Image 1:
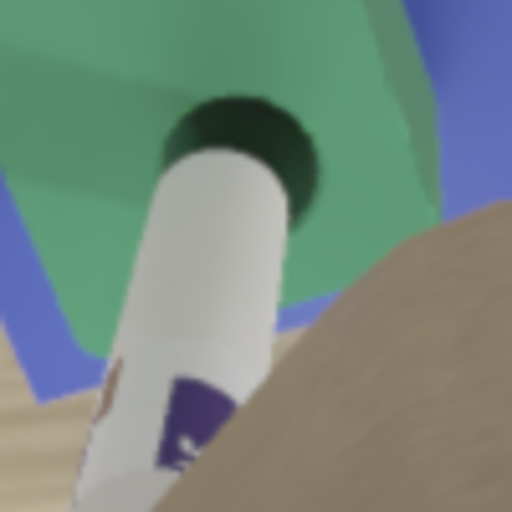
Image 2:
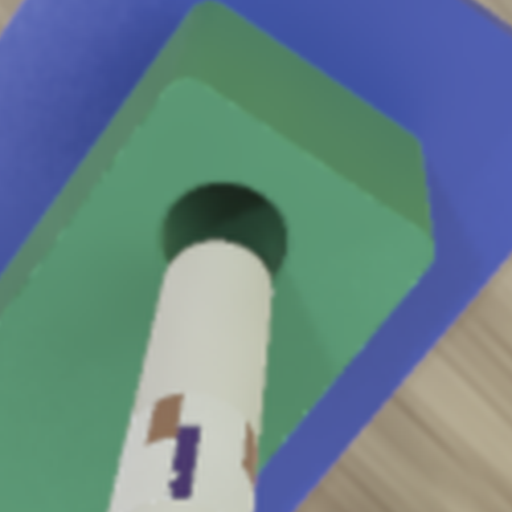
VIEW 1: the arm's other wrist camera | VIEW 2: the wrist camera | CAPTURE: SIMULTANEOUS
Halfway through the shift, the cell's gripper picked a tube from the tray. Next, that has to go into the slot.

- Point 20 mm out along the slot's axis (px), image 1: [224, 252]
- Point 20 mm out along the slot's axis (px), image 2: [212, 308]
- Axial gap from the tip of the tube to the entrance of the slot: 11 mm
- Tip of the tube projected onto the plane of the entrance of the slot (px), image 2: [224, 251]
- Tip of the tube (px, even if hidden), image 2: [217, 287]
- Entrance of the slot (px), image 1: [239, 171]
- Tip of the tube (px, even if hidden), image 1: [220, 209]
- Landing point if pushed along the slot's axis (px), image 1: [229, 165]
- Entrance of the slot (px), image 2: [224, 243]
